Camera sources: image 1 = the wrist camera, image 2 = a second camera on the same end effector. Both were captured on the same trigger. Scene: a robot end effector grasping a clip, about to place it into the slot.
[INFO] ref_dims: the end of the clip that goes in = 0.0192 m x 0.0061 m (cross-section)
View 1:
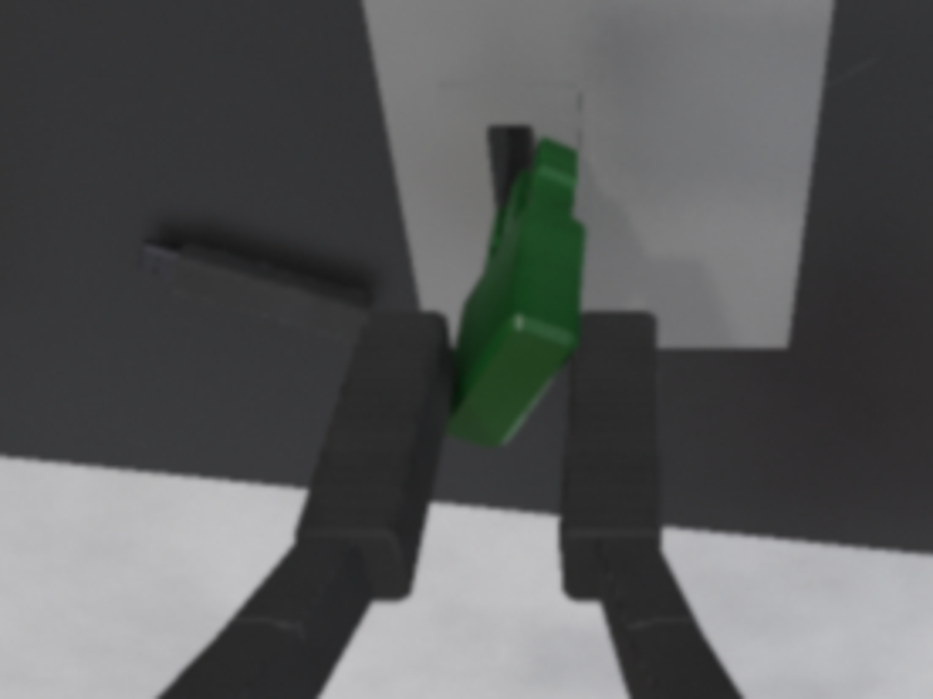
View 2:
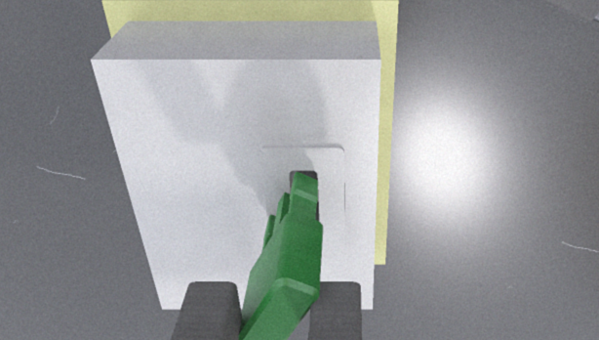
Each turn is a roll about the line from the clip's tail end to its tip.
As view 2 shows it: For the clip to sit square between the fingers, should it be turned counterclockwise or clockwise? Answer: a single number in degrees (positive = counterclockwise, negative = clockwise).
28.6

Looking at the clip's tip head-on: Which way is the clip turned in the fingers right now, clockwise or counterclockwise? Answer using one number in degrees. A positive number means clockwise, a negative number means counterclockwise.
-28.6

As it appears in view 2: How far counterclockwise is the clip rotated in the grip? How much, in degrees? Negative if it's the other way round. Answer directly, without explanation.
-28.6

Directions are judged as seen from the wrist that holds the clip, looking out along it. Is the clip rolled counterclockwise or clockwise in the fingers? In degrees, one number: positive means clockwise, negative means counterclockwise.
28.6
